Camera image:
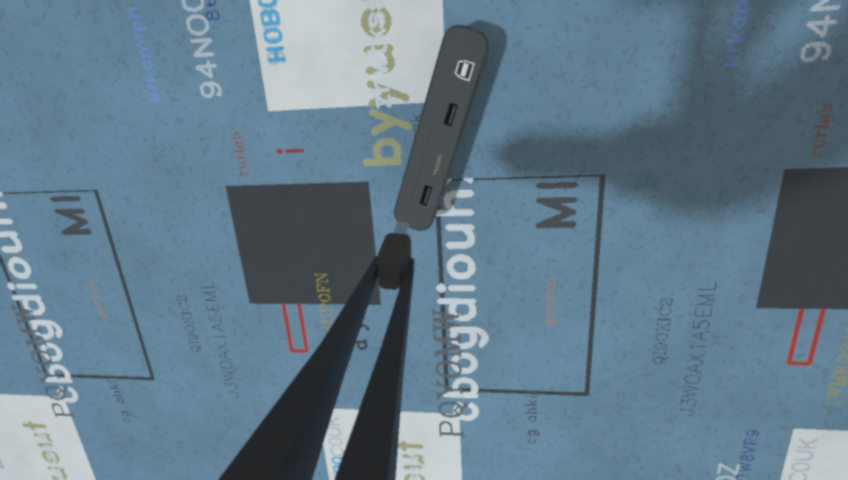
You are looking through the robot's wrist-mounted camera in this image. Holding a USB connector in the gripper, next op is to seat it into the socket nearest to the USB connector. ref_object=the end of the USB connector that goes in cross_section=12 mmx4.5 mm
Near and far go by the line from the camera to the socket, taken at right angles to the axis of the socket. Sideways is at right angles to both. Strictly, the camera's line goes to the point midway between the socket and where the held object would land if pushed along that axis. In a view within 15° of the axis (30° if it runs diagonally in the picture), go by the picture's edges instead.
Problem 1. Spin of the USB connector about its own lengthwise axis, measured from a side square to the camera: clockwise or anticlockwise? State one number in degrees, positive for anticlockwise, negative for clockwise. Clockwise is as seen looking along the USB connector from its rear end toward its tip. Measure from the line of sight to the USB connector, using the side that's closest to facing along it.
+18
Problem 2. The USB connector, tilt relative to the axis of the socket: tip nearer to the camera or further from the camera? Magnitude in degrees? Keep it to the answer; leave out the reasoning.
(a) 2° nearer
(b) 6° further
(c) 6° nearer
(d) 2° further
c
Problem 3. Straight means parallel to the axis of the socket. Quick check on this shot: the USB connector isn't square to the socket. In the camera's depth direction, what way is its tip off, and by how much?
Toward the camera, 6°
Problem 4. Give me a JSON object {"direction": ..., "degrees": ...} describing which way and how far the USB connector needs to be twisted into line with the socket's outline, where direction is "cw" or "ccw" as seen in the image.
{"direction": "cw", "degrees": 15}
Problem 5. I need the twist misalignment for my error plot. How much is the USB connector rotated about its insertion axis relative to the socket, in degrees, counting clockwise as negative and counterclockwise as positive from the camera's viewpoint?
15°
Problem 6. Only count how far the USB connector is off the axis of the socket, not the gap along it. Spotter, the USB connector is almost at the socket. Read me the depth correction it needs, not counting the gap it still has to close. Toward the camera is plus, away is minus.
-6.3 mm
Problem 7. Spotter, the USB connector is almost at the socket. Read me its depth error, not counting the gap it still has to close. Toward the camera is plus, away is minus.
+6.3 mm
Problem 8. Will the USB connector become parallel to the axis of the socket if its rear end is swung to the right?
no
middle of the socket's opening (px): (425, 195)
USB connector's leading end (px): (403, 235)
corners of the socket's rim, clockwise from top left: (424, 184), (432, 187), (426, 206), (418, 203)
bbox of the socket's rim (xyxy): [418, 184, 432, 206]
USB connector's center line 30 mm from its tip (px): (390, 273)
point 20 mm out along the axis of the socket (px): (421, 204)
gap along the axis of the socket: 88.8 mm
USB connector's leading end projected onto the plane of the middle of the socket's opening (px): (429, 185)
